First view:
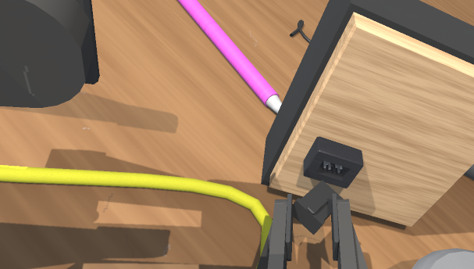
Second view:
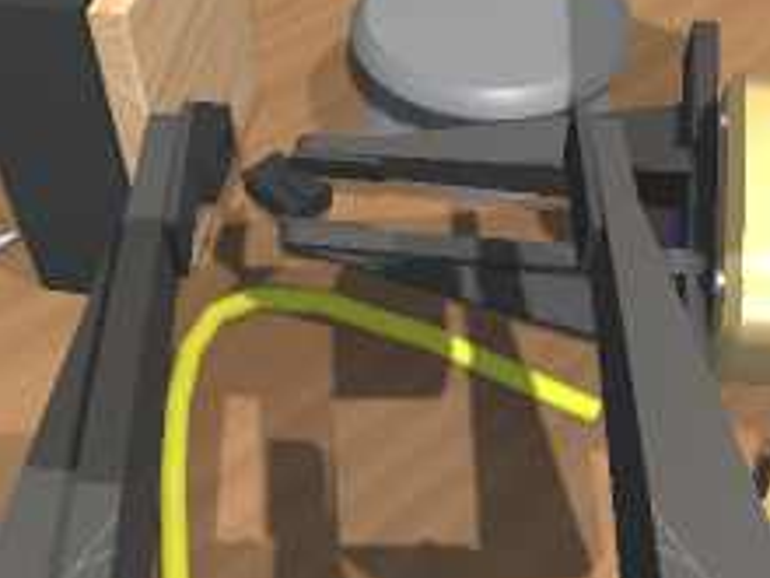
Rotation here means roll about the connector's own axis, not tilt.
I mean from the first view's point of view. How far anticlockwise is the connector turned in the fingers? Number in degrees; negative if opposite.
-30.7
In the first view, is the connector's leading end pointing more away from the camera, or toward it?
away
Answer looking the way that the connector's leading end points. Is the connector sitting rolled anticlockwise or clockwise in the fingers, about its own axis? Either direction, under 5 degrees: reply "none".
clockwise
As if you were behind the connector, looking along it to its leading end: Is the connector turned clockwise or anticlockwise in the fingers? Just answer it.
clockwise
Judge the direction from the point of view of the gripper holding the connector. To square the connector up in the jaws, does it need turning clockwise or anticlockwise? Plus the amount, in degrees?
anticlockwise, 30.7 degrees
